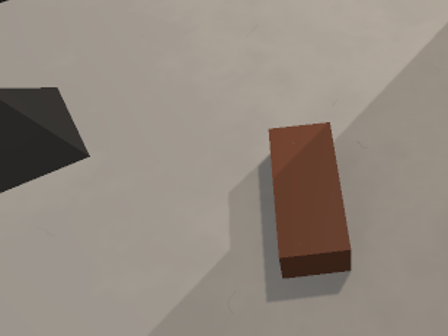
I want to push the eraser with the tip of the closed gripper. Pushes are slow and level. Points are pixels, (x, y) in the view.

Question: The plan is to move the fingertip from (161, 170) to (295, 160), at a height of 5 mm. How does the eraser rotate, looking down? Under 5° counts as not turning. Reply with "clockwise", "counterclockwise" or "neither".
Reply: clockwise

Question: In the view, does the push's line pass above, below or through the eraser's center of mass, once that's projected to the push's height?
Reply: Above it
